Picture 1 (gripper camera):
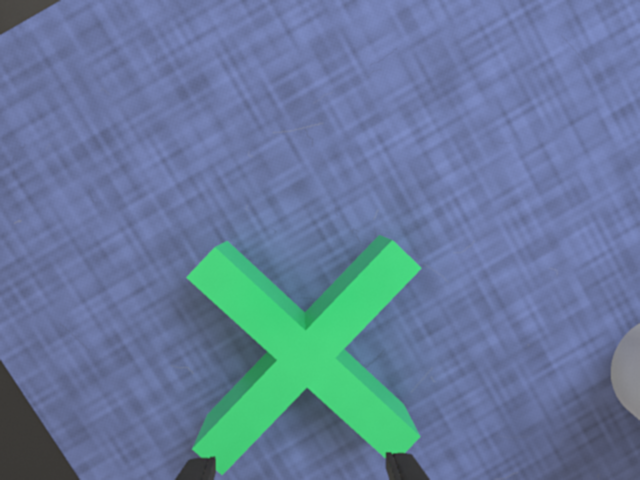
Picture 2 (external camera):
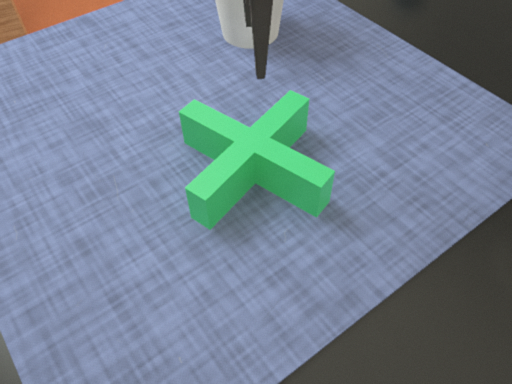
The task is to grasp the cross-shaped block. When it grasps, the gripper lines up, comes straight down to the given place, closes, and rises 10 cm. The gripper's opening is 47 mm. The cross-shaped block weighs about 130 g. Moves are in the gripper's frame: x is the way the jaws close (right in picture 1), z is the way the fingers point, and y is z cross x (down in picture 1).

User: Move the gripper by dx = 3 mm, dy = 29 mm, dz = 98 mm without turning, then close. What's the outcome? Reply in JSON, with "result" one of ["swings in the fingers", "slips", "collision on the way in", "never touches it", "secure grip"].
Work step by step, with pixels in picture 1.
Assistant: Open fingertips: (258, 408) and (354, 406)
Their height above the table: 15 mm
Way in: a finger hits the cross-shaped block at (360, 421).
Answer: {"result": "collision on the way in"}

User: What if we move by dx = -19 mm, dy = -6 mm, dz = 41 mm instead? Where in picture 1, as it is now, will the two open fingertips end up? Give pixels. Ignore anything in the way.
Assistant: (182, 385) and (312, 383)

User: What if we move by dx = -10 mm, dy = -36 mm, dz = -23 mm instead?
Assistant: (146, 367) and (358, 363)

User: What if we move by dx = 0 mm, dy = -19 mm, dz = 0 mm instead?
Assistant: (214, 397) and (386, 394)

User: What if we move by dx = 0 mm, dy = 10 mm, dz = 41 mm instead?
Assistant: (236, 428) and (364, 425)

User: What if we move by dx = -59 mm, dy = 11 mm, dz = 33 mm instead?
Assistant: (60, 446) and (198, 442)

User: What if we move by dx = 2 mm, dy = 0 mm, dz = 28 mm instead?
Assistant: (237, 417) and (376, 414)

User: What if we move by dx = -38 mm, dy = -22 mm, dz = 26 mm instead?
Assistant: (111, 357) and (256, 355)
